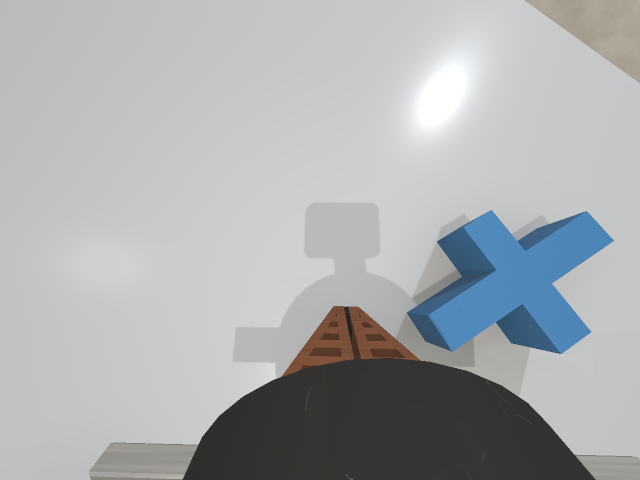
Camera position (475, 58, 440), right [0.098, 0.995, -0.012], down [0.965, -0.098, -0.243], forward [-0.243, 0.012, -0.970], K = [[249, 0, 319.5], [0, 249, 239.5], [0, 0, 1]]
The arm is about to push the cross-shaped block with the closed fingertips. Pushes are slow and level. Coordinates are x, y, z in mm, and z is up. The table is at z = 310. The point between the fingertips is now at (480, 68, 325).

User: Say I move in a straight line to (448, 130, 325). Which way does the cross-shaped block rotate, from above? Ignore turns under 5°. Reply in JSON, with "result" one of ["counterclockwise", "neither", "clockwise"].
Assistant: {"result": "clockwise"}
